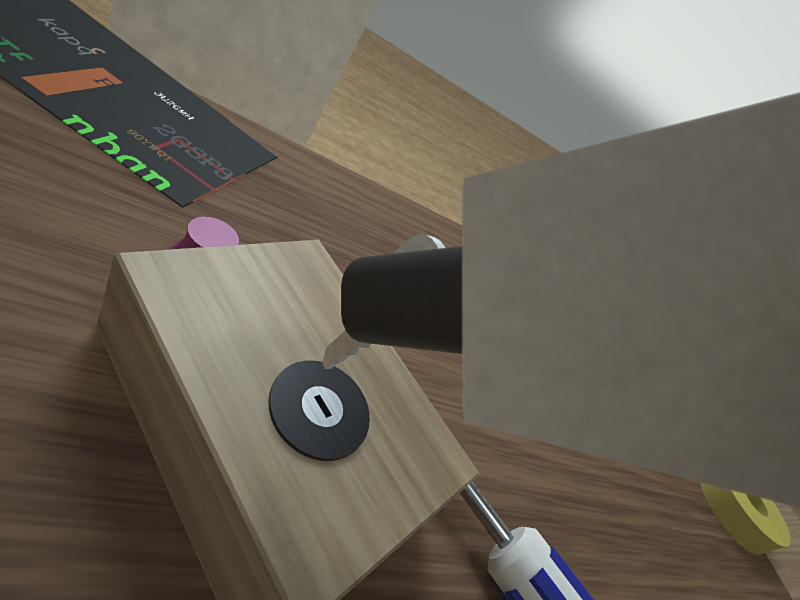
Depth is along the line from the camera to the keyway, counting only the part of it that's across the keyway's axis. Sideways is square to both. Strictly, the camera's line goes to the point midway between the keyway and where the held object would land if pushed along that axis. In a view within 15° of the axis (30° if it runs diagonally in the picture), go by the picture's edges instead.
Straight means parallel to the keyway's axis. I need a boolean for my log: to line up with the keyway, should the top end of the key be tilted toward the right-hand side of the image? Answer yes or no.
no
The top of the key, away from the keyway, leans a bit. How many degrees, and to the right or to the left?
7° to the right
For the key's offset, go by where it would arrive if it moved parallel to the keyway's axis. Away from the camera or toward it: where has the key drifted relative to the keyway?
Toward it
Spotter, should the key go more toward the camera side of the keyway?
No
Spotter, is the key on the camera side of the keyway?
Yes
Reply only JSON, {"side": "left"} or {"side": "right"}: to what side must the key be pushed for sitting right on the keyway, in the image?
{"side": "right"}
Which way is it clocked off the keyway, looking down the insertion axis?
Clockwise
